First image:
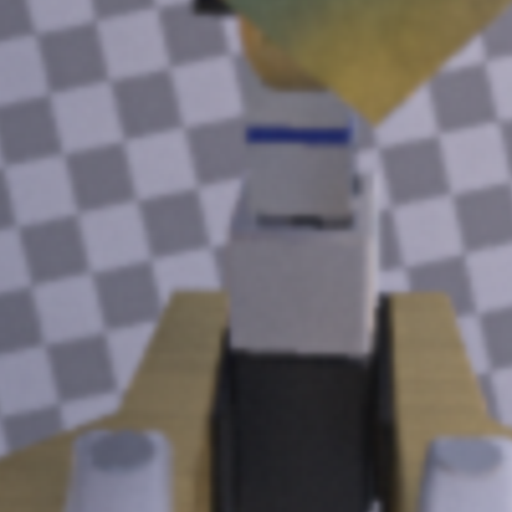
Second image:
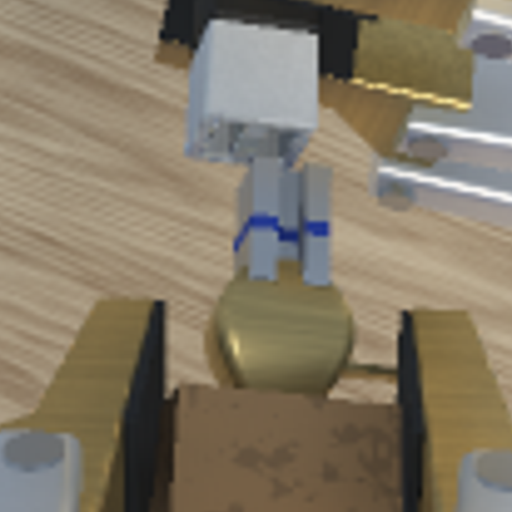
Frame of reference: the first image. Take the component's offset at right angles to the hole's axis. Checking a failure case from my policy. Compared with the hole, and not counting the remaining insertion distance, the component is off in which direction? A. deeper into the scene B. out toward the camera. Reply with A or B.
B

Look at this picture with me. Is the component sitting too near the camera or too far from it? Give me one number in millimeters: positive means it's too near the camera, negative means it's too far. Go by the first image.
+4 mm

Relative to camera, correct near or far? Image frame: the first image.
Far

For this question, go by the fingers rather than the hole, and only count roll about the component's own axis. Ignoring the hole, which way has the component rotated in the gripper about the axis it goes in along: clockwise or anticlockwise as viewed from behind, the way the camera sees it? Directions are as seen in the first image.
clockwise

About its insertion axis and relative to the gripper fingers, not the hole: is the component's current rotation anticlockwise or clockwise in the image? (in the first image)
clockwise

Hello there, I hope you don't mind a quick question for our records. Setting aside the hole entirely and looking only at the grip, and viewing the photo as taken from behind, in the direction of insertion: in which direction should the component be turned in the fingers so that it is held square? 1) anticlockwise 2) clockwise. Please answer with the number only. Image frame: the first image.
1
